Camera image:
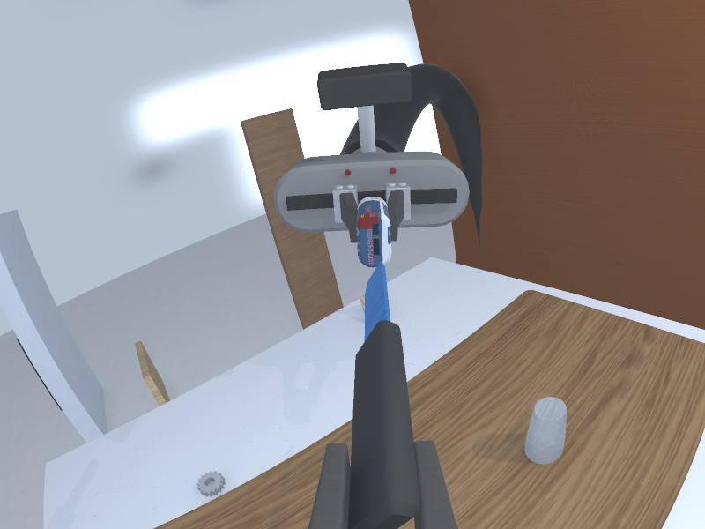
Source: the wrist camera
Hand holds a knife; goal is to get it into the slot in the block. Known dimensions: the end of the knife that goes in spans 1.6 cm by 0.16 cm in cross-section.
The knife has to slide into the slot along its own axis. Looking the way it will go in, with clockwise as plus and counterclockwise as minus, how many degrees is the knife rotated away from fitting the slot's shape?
+30.9°

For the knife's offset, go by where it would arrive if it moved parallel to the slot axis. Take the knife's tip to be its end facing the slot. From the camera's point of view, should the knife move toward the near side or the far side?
Toward the near side.

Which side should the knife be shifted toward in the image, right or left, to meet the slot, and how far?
Right, 1.8 mm

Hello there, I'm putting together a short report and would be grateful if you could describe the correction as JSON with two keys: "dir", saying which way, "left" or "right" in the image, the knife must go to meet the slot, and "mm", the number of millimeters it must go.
{"dir": "right", "mm": 1.8}

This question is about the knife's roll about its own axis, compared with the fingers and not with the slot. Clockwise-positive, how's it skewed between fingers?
+30.9°

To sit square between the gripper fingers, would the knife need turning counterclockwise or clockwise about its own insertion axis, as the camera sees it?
Counterclockwise

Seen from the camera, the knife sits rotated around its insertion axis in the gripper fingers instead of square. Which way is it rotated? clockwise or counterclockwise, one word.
clockwise
